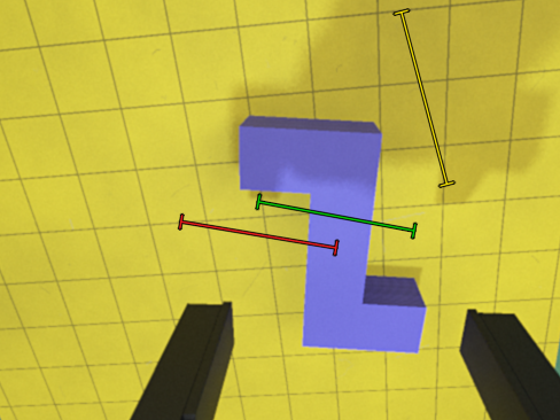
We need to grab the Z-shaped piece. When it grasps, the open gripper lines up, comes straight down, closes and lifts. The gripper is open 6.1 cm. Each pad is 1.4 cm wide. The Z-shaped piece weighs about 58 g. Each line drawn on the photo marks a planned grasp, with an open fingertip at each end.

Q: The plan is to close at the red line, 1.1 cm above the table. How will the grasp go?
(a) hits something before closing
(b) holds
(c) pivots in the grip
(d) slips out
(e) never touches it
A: a
